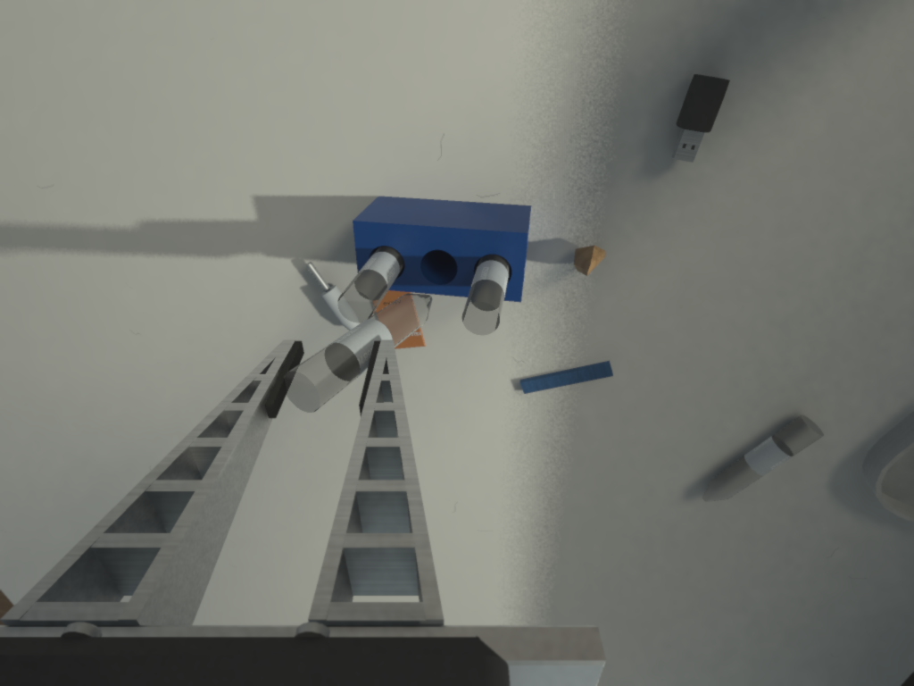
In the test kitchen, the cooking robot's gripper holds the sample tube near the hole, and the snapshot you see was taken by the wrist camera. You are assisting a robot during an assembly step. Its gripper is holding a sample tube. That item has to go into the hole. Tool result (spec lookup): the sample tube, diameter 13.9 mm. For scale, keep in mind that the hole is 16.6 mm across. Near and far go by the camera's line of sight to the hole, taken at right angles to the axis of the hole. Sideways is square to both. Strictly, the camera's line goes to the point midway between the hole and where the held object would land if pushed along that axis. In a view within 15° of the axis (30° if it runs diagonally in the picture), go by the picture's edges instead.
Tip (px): [428, 298]
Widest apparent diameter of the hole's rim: 38 px
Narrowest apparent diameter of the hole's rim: 34 px
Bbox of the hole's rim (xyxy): [420, 249, 457, 284]
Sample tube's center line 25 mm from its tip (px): [395, 322]
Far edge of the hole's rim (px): [431, 282]
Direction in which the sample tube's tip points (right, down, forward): [0.45, -0.42, 0.79]
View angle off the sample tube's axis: 37.4 degrees
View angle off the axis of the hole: 26.2 degrees
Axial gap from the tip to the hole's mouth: 20.2 mm
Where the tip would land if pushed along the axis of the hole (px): [438, 278]

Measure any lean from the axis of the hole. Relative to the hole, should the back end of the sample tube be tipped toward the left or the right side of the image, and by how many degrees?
Toward the right side, 16.9 degrees

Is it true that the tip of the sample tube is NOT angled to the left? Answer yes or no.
yes

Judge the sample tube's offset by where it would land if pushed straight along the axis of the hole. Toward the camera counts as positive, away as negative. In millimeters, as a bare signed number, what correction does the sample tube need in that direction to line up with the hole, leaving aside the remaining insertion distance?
4.8
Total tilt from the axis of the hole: 17.4 degrees
